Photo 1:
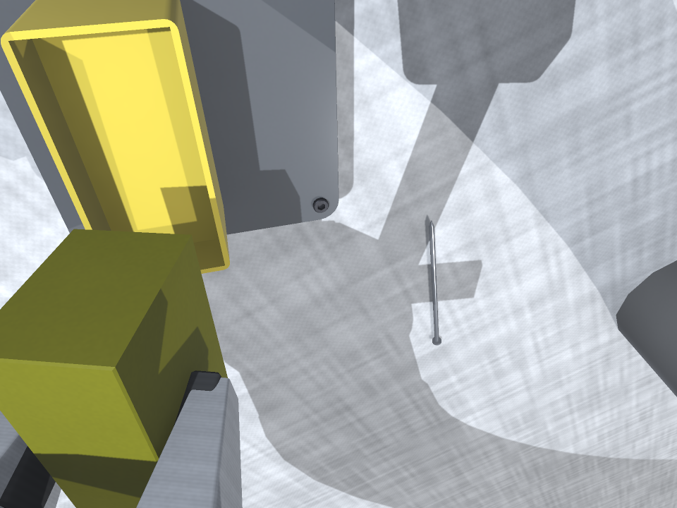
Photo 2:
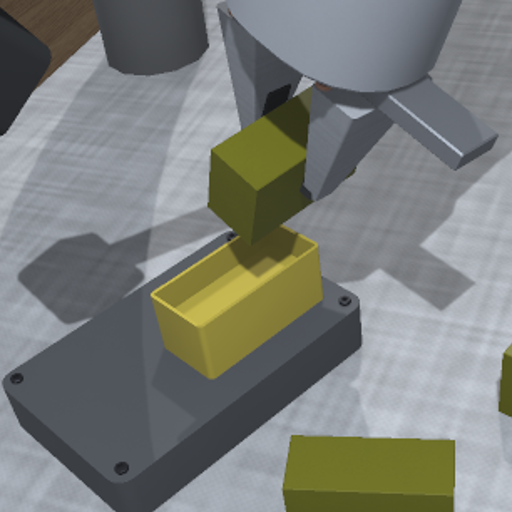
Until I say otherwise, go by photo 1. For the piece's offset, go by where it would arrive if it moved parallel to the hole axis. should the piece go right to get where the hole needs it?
no
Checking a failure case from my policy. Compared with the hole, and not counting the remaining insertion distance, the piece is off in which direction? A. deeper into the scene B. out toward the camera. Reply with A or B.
A
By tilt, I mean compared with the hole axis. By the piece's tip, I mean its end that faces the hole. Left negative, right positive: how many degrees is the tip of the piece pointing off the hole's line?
19.5°
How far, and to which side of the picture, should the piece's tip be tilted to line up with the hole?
19.5° to the left
